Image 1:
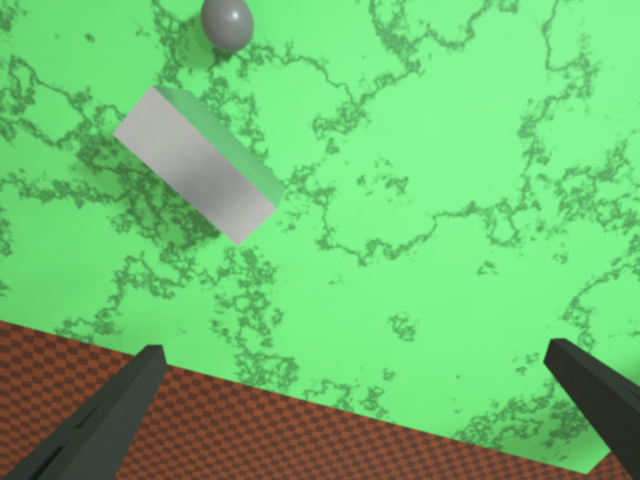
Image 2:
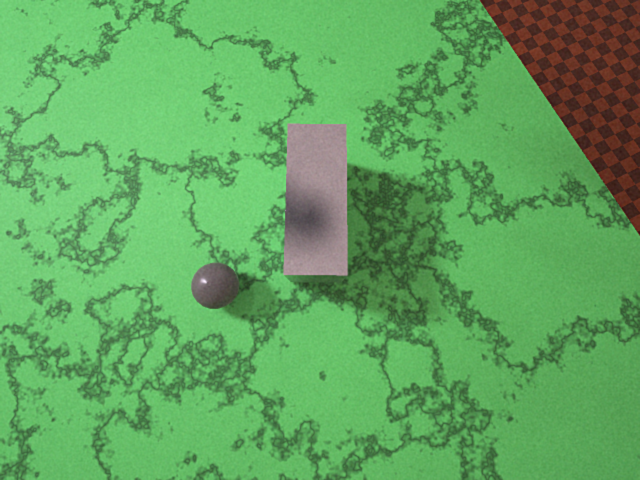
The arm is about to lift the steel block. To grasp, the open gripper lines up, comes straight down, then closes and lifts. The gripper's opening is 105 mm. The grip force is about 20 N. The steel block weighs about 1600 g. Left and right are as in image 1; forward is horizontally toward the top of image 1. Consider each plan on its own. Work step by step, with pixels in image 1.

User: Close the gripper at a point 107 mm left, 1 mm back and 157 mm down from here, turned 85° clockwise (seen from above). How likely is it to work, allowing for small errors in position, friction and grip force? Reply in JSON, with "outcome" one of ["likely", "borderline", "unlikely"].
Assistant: Open fingertips: (162, 126) and (201, 267)
Their height above the table: 24 mm
Way in: a finger hits the steel block at (141, 120).
Answer: {"outcome": "unlikely"}

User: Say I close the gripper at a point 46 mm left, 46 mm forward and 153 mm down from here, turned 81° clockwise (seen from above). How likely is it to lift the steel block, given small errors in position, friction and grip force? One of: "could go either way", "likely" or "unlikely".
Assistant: Open fingertips: (242, 44) and (280, 210)
Their height above the table: 28 mm
Way in: clear.
The fingers overlap it by 30 mm from their tips.
They meet a corner or a slope.
That's too steep for friction to hold.
Answer: unlikely
